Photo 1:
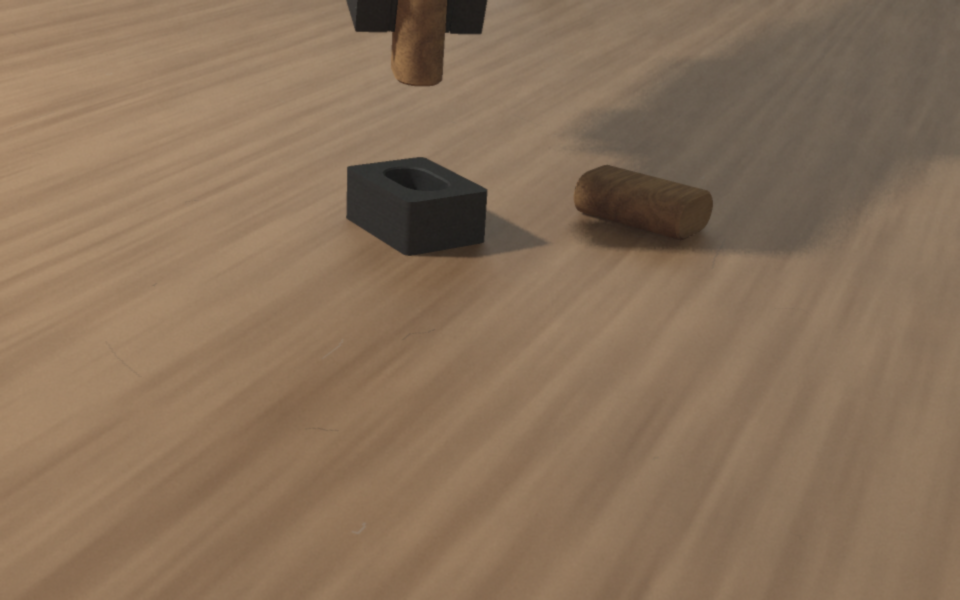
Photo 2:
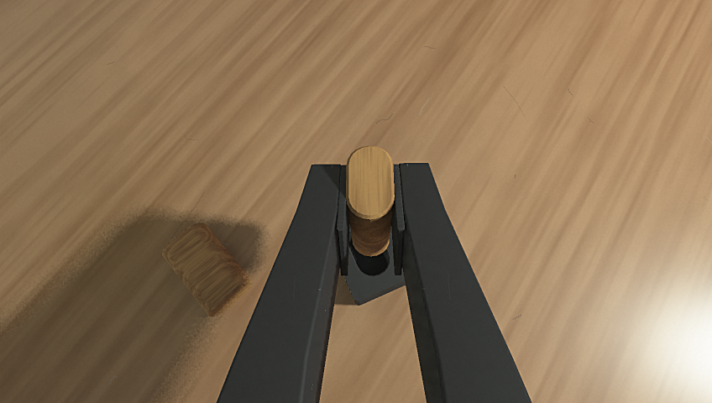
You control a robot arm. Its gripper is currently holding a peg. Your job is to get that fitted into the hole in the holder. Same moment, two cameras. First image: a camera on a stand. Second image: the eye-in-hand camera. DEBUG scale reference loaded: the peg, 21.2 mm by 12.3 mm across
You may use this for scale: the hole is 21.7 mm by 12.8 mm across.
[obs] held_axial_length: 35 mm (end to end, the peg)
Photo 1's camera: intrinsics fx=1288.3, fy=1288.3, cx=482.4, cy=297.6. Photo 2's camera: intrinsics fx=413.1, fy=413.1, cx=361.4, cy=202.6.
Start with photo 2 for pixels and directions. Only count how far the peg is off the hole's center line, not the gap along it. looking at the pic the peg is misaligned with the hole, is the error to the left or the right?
to the right
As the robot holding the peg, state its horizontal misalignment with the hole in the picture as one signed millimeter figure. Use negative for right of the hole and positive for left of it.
-1.3 mm
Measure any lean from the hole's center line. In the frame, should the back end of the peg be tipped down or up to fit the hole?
down
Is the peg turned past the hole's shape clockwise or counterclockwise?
clockwise
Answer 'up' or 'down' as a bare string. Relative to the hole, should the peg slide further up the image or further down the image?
down
